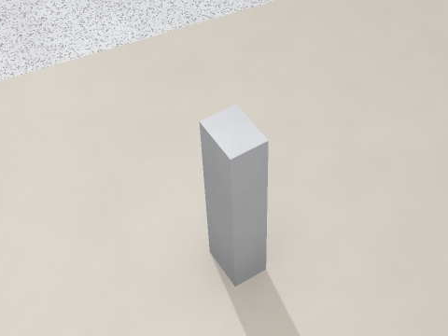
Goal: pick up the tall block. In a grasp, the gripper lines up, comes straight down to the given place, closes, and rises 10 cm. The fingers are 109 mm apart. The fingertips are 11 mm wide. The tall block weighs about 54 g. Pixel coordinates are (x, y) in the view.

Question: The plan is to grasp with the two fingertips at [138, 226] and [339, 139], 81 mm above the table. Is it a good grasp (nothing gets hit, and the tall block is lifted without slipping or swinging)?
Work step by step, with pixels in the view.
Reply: Way in: clear.
The fingers overlap it by 30 mm from their tips.
Width at the pads: 20 mm
Once gripped, the pads press on it head-on.
Weight: about 54 g
Center of mass: [235, 202], 8 mm horizontally from the middle of where it's gripped
The pads can hold that.
Answer: Yes.
